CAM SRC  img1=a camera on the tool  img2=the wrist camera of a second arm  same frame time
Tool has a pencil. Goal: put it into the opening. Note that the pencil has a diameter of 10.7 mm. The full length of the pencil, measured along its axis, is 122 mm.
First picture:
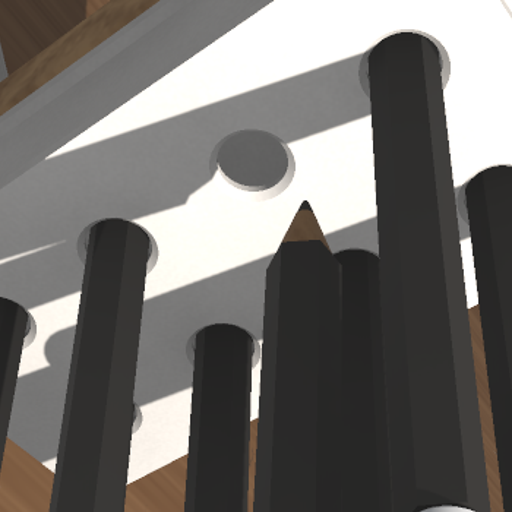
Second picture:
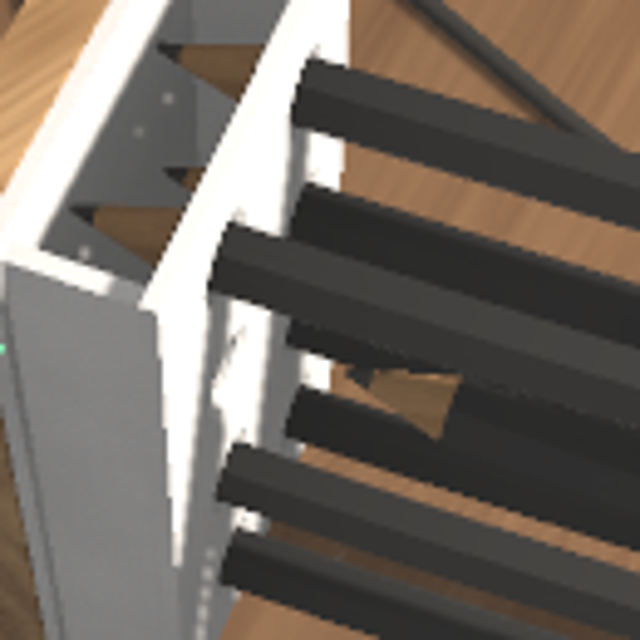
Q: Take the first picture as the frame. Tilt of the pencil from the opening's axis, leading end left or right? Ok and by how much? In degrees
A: right, 1°
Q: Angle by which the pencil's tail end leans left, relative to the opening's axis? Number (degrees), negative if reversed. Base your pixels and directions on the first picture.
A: 1
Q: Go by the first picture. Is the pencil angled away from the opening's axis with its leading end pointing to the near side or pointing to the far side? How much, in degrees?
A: far side, 2°
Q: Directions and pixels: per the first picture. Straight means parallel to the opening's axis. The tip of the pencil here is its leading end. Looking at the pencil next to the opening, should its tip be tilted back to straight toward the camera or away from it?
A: Its tip should be tilted back toward the camera.
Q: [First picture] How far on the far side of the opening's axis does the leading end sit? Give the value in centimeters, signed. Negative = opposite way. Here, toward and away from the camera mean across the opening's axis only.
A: -0.60
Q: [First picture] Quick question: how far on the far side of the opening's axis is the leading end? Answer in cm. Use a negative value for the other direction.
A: -0.60
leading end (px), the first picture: (305, 203)
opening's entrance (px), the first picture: (252, 166)
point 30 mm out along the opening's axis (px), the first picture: (248, 292)
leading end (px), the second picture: (346, 372)
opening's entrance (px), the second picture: (228, 373)
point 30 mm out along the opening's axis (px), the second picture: (434, 441)
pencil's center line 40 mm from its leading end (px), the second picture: (632, 473)
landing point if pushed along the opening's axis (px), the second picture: (228, 332)
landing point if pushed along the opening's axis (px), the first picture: (305, 135)
